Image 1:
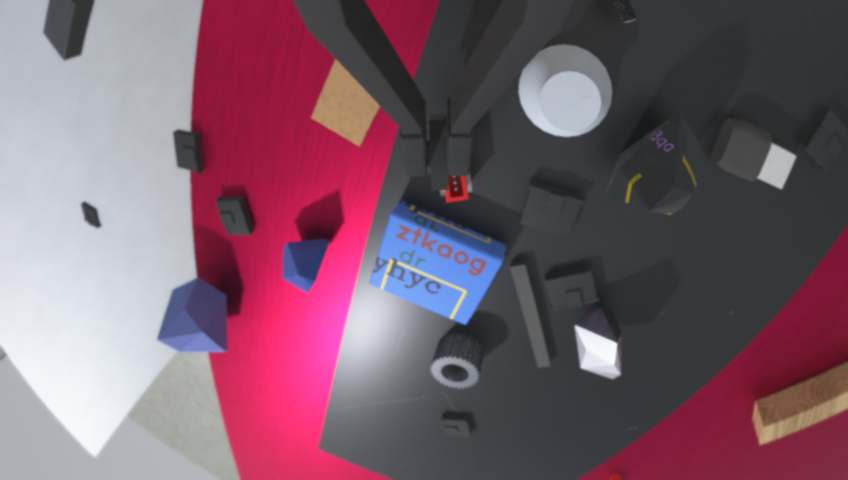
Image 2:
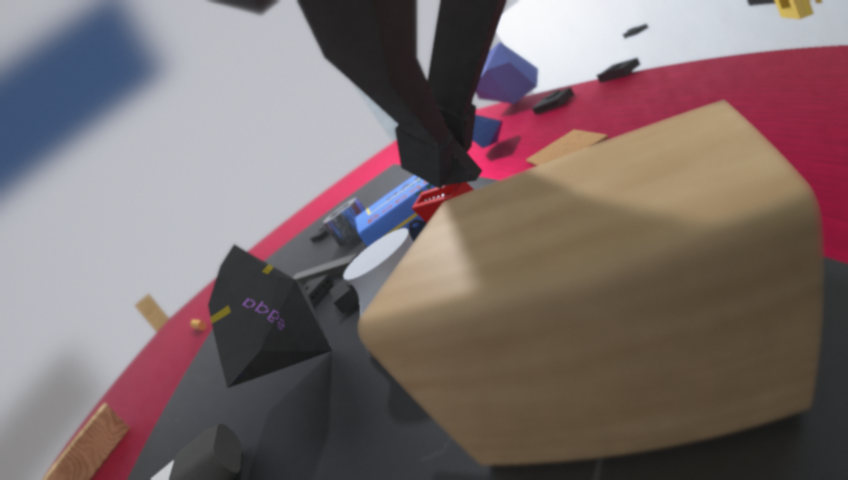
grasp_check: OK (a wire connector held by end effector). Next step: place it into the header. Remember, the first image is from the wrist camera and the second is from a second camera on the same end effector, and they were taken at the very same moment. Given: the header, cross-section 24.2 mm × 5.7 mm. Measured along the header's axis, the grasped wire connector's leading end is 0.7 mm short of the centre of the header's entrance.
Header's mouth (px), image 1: [453, 170]
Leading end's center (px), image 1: [438, 143]
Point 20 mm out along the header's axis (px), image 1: [455, 189]
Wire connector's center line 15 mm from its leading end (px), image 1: [438, 153]
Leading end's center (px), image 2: [459, 179]
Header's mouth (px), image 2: [435, 194]
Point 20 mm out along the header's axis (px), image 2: [400, 160]
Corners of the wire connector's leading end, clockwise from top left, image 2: [444, 176], [483, 170], [476, 181], [437, 186]
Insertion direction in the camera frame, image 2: [0.67, 0.60, 0.43]
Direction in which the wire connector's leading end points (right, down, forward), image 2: [0.64, 0.61, 0.46]
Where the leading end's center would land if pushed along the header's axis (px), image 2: [460, 180]
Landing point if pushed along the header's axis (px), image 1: [438, 143]
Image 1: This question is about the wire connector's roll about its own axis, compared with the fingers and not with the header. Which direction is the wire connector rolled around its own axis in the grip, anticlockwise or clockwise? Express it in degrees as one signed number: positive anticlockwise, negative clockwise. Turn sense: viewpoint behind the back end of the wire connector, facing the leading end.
1
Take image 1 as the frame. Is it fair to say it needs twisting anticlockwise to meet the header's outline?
Yes
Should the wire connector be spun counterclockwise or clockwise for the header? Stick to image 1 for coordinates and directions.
Counterclockwise
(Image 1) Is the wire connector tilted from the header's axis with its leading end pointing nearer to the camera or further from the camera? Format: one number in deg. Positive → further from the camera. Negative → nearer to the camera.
2
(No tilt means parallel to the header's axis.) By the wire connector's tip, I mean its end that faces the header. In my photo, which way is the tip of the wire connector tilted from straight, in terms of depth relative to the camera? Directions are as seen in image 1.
Away from the camera
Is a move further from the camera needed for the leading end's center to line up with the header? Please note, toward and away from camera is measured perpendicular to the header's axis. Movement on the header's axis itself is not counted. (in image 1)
Yes
